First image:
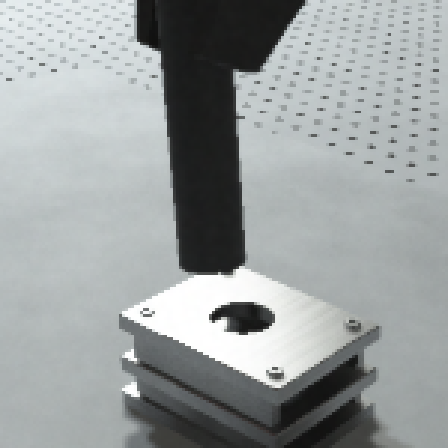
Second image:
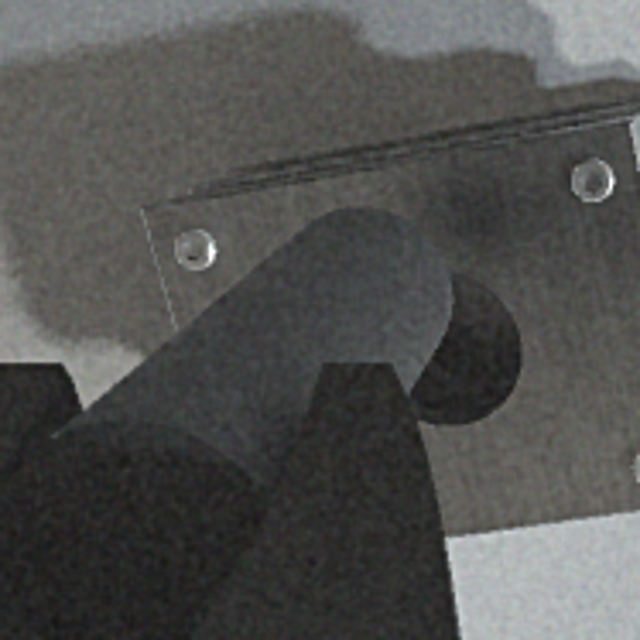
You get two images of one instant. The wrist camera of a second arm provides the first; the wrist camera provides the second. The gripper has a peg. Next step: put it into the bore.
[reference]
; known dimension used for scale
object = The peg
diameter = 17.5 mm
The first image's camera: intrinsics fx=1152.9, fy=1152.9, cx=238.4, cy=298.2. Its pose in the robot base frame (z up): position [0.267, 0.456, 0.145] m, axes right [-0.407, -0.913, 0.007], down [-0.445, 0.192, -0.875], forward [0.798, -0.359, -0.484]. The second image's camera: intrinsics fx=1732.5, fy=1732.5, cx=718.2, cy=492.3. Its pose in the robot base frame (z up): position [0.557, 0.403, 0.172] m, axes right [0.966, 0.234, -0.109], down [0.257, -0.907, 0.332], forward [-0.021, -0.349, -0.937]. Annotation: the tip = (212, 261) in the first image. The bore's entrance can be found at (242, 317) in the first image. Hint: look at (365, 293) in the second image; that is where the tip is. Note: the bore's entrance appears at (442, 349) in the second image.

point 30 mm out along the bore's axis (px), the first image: (243, 218)
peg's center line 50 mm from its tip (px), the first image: (198, 71)
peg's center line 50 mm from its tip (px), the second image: (232, 447)
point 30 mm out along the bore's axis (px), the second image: (363, 428)
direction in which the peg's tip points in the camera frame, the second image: [0.00, -0.33, 0.94]
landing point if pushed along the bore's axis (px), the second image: (422, 250)
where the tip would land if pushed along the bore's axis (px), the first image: (212, 332)

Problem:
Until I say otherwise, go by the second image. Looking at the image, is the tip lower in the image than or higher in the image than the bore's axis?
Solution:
higher

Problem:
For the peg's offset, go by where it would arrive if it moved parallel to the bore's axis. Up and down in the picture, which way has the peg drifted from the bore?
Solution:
Up

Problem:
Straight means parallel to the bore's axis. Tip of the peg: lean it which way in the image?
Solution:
Right

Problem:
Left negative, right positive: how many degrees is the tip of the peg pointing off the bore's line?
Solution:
-6.3°

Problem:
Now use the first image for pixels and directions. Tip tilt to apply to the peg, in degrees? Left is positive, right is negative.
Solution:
+3.9°
